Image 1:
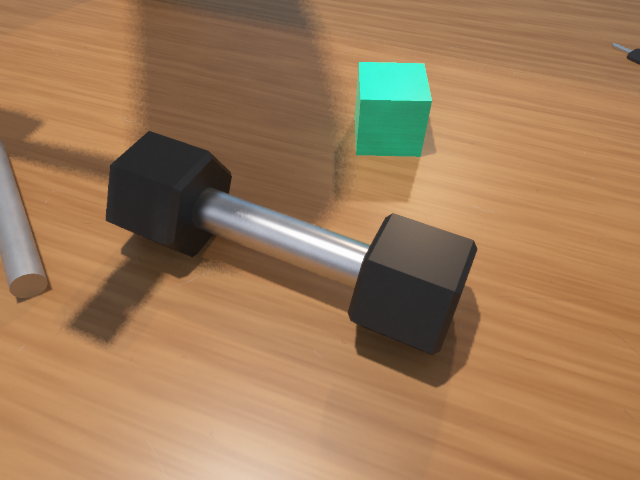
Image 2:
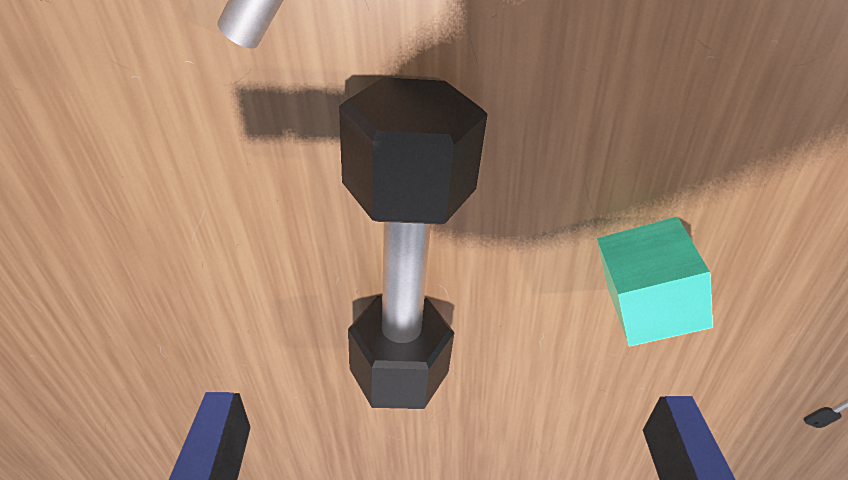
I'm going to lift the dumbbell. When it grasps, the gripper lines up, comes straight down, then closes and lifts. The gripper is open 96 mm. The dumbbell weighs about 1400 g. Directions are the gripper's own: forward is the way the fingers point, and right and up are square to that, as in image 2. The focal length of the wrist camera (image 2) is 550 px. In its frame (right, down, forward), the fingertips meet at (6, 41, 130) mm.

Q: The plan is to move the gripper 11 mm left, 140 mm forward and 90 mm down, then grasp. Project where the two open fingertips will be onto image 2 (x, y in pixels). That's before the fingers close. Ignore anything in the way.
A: (318, 273) and (497, 276)

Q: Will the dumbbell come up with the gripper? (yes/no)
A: no

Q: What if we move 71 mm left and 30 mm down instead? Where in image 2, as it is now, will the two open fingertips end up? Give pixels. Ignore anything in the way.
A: (0, 471) and (360, 473)

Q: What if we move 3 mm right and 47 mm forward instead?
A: (293, 272) and (610, 276)
